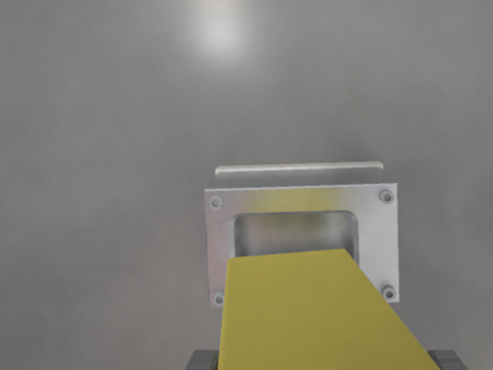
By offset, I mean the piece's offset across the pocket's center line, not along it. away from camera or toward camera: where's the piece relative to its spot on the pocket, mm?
away from camera, 7 mm
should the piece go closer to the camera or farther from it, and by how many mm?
closer to the camera, 7 mm
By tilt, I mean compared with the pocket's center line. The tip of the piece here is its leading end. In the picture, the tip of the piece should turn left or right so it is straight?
right
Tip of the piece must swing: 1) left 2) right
2
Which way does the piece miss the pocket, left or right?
left
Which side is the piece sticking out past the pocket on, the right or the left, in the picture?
left
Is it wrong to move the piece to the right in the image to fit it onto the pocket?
No
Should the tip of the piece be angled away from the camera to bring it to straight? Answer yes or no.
no
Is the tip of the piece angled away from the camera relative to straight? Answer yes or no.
yes
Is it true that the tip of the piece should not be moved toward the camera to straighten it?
No
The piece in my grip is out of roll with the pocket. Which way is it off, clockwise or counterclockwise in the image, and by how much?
Clockwise, by 2°.
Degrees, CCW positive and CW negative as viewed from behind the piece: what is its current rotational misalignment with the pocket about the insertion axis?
-2°
